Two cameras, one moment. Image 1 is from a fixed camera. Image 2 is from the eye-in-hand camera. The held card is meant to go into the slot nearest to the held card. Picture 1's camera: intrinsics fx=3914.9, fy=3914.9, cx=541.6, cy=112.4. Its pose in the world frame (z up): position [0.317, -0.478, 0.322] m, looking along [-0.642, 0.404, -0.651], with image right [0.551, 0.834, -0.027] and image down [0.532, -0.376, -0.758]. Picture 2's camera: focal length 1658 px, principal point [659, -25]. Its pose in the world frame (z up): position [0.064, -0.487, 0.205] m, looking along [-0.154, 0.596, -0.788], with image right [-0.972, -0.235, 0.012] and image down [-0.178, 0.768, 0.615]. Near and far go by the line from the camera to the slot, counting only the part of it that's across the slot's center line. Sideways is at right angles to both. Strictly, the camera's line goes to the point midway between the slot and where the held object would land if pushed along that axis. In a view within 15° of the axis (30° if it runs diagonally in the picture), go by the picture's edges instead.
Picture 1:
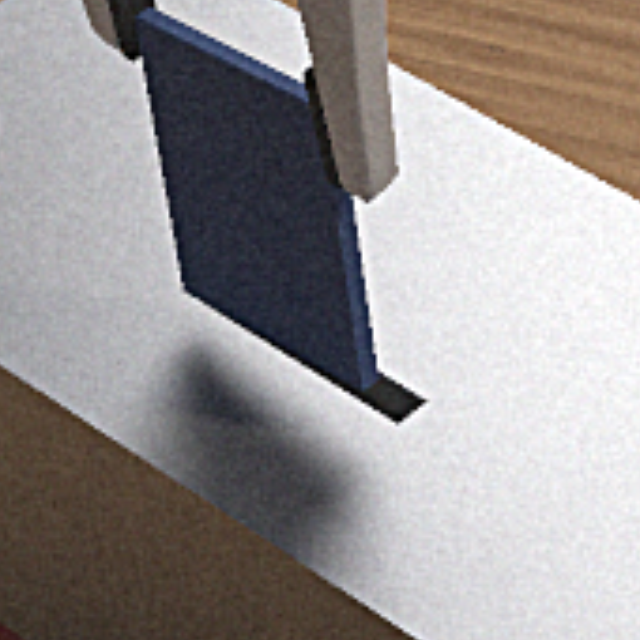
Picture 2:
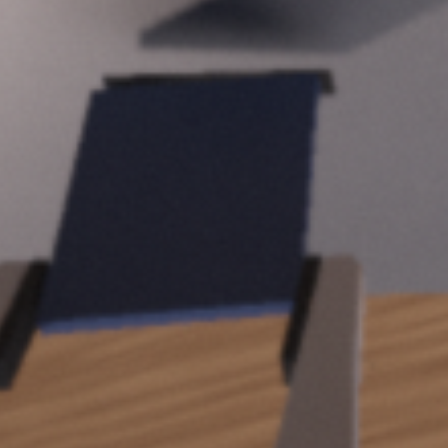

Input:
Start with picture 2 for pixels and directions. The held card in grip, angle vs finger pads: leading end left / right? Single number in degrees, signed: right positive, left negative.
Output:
-5
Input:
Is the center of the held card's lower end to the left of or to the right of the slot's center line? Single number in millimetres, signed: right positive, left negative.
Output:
-1.1
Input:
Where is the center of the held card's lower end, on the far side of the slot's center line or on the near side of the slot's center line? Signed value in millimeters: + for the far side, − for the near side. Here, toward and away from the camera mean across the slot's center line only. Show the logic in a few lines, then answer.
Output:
Picture 2: leading end at [206, 86], slot at [218, 85]
Picture 1: leading end at [279, 336], slot at [311, 350]
Let g be the gap along the axis, d the offset away from picture 2's camera, and s the offset to the right in picture 2
s ≈ -1.1 mm
In picture 2 it looks 0.5 mm out along the axis: 0.69 g + 0.72 d = 0.5
In picture 1 it looks -2.8 mm across the axis (right is positive): 0.94 d - 0.34 s = -2.8
Solving: g = 4.2 mm, d = -3.4 mm
=> -3.4
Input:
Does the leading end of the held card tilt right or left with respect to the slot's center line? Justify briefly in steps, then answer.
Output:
Leading end at [206, 86]
30 mm back along its center line: [172, 301]
If it were straight, that would be at [141, 300]
The difference has a component of 30.3 px right
At about 10.95 px/mm, that's 30.3 / 10.95 = 2.8 mm
Its tail end leans asin(2.8 / 30) = 5° that way, so its leading end points left
=> left
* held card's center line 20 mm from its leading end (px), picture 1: [251, 164]
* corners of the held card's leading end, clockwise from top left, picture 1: [183, 293], [199, 281], [379, 381], [363, 393]
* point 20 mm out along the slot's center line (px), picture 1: [297, 191]
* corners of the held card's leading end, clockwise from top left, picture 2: [91, 88], [317, 71], [320, 85], [95, 102]
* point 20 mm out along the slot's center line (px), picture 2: [179, 216]
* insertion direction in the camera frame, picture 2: [-0.01, -0.62, 0.79]
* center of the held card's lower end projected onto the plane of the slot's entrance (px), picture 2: [214, 61]
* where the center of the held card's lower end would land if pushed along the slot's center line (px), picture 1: [283, 369]
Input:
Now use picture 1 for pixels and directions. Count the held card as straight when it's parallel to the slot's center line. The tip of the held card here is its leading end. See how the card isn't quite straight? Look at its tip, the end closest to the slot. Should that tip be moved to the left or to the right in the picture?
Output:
Left
